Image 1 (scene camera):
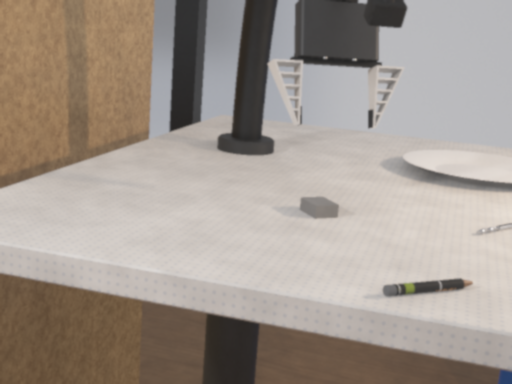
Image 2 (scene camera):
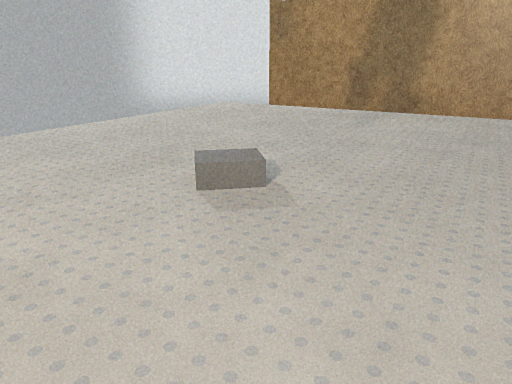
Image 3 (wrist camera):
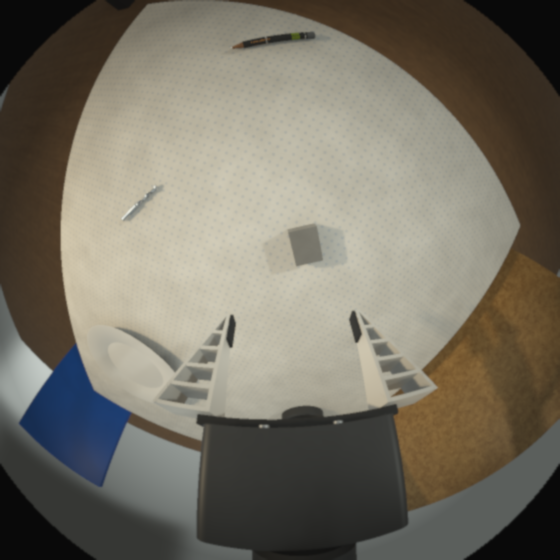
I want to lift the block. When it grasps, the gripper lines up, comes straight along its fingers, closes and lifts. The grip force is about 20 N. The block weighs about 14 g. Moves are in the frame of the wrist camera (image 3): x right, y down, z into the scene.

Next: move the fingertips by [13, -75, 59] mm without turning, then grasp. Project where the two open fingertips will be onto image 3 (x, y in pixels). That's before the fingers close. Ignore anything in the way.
[261, 231] and [342, 230]

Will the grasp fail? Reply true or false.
false
